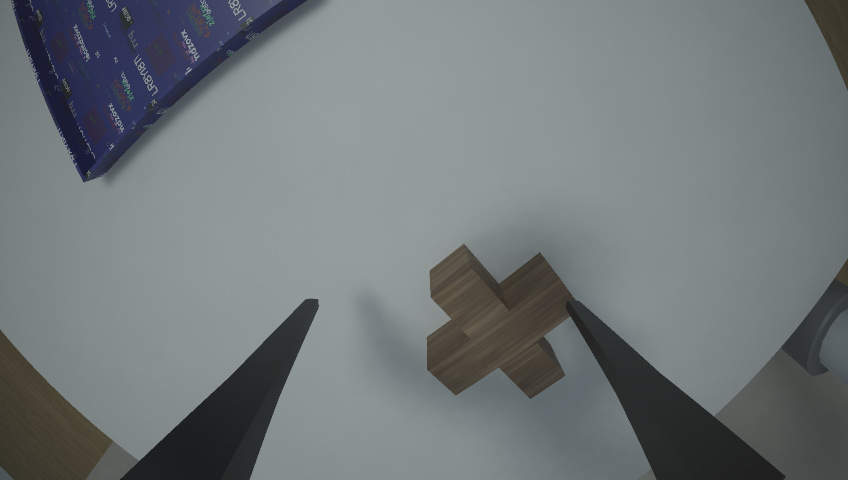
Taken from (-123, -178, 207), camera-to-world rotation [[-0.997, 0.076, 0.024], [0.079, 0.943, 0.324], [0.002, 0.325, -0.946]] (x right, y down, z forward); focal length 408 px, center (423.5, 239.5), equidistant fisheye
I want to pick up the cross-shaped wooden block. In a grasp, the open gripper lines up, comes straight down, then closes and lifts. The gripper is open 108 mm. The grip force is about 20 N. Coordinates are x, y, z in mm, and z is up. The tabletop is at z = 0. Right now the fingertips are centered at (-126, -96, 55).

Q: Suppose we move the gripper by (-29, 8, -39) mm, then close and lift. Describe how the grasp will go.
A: It slips out as the fingers close.

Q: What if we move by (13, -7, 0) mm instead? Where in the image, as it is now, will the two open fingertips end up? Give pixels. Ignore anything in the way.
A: (287, 289) and (539, 292)

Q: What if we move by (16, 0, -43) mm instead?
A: (309, 266) and (512, 268)

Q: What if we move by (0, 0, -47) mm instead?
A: (339, 261) and (539, 263)
